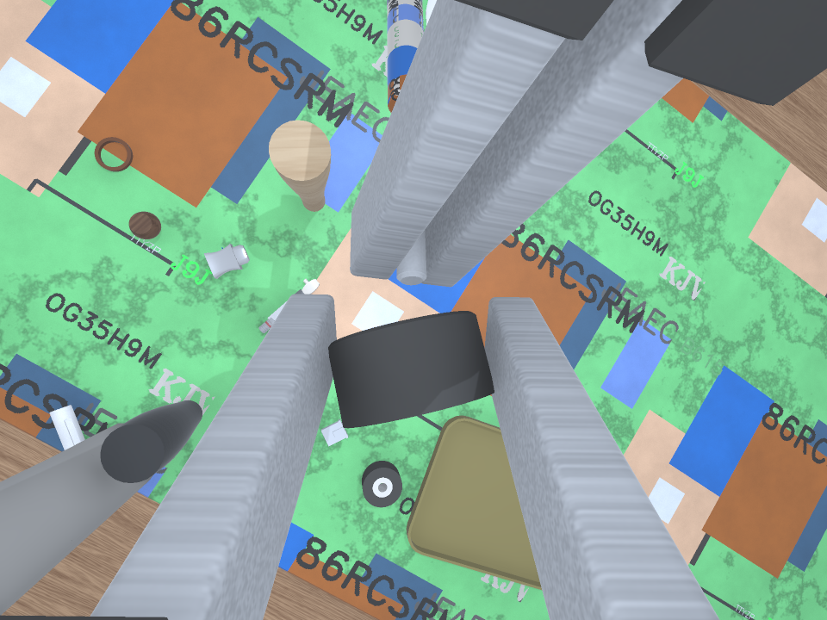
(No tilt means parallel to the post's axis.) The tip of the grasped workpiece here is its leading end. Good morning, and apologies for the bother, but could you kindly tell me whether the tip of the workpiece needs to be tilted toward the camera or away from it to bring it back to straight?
Away
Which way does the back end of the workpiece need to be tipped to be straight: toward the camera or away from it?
The back end needs to be tipped toward the camera.
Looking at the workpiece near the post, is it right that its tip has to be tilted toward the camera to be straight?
No
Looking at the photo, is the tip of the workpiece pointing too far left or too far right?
It's pointing too far left.
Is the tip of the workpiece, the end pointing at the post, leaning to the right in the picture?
No
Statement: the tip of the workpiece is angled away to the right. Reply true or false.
false
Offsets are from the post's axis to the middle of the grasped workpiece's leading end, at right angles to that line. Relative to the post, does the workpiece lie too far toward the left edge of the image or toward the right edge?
It lies too far toward the left edge.
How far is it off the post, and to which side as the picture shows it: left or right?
2.8 mm to the left
